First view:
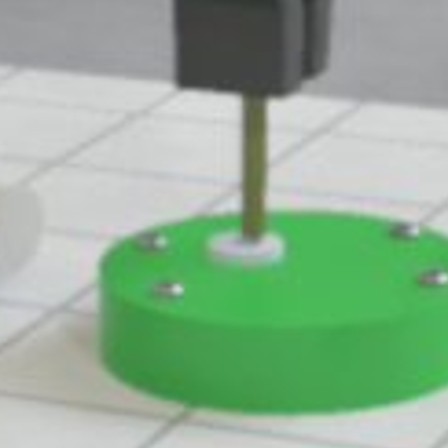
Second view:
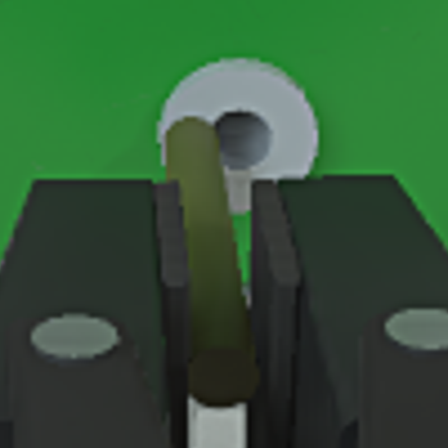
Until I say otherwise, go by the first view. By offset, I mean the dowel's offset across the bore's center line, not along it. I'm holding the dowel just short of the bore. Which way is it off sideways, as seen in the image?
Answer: Right.

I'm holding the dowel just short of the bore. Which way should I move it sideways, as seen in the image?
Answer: Left.

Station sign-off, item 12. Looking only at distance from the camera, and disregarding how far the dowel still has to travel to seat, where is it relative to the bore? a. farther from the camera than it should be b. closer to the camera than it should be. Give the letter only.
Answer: a

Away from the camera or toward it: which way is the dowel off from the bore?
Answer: away
